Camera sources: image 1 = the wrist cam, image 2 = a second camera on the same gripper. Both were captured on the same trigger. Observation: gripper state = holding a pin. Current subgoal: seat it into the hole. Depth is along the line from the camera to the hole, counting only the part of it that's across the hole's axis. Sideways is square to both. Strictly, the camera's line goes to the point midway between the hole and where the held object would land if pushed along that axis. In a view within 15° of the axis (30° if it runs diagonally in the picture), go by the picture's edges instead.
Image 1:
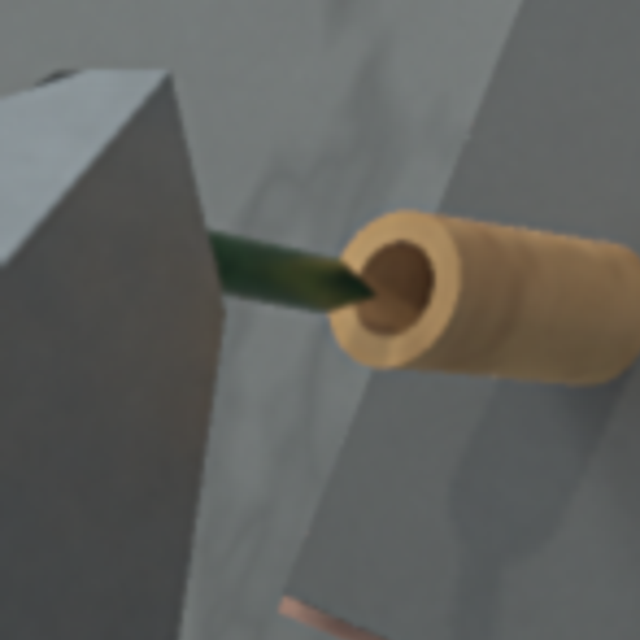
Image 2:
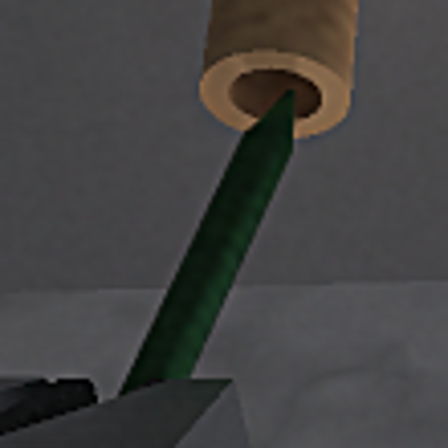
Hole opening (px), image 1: [393, 288]
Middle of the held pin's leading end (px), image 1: [372, 294]
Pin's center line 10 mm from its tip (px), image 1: [263, 272]
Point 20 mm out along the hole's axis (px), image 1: [53, 245]
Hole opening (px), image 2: [276, 95]
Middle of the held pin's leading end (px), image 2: [291, 91]
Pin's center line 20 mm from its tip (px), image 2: [171, 350]
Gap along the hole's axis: 0.2 mm
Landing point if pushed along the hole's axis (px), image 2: [292, 89]
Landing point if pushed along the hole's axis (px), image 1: [375, 295]
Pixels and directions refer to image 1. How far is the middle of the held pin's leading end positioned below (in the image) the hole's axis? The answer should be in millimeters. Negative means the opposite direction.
+0.5
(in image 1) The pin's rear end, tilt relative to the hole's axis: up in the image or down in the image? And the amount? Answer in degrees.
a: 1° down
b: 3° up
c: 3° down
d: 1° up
b
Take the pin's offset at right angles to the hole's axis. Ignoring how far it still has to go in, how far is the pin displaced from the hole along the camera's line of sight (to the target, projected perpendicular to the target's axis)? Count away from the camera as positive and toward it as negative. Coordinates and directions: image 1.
+1.1 mm
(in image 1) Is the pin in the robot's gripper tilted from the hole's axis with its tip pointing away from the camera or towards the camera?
Away
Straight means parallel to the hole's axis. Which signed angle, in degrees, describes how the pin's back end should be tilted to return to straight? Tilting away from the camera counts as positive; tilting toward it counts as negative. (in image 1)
+15°
